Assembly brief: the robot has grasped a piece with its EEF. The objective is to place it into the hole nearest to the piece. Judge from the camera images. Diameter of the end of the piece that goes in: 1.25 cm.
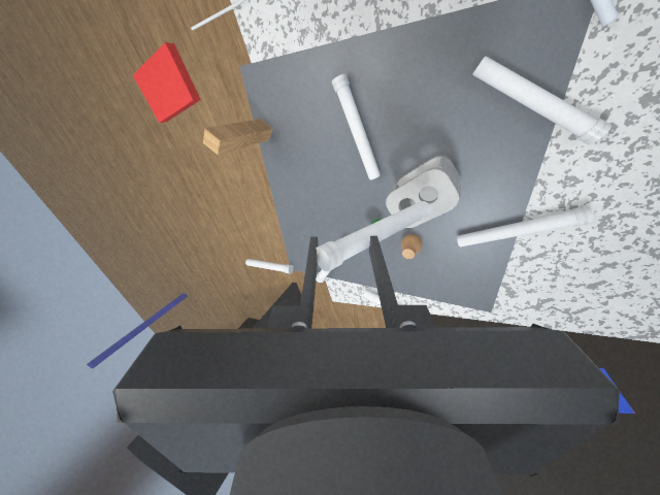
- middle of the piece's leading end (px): (424, 208)
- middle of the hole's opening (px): (428, 195)
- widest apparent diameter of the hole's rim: 20 px
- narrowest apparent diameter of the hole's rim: 18 px
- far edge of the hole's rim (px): (425, 203)
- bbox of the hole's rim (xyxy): [418, 186, 438, 204]
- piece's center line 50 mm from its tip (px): (381, 230)
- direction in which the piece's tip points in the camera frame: [0.78, -0.37, 0.51]
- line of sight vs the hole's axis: 21°
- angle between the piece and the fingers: 50°
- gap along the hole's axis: 25.5 mm
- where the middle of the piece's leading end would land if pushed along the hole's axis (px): (428, 197)

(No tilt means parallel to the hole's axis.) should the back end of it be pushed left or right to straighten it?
right

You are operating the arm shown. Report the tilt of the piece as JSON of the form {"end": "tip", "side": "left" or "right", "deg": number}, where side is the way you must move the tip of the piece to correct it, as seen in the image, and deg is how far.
{"end": "tip", "side": "left", "deg": 25}

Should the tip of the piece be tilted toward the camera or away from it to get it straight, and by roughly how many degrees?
Away from the camera, 3°

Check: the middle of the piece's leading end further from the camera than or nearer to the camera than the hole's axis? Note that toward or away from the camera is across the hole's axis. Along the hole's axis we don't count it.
further
